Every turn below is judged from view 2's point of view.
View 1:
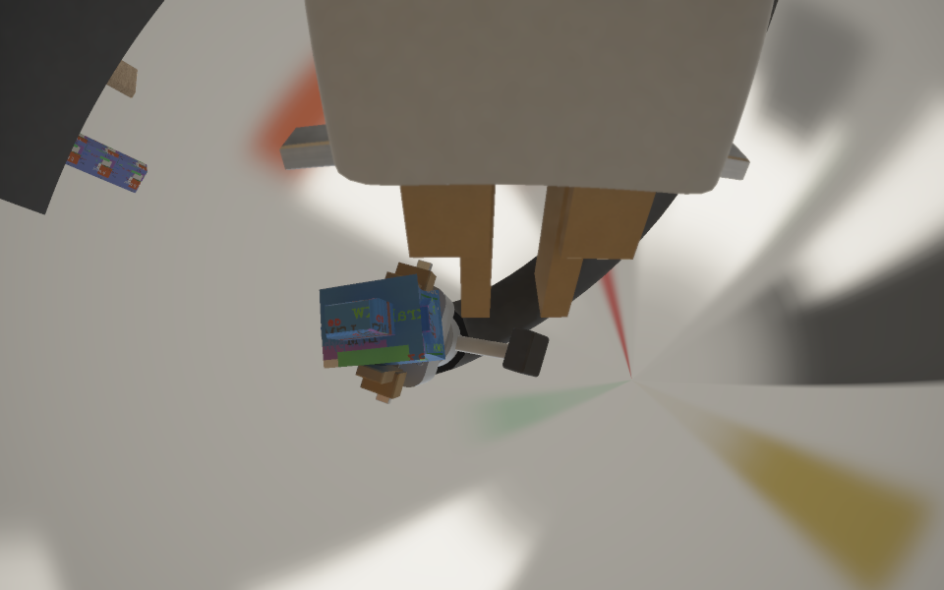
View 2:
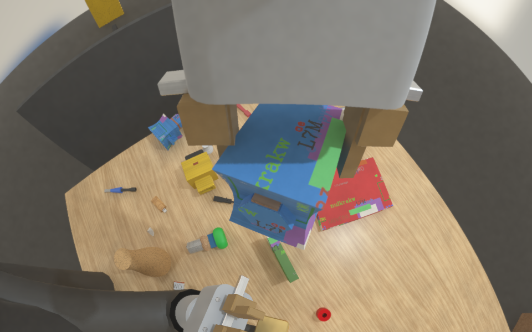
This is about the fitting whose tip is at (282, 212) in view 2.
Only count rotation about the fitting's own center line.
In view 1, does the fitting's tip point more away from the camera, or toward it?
Toward

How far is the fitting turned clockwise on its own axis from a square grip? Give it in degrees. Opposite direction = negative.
23
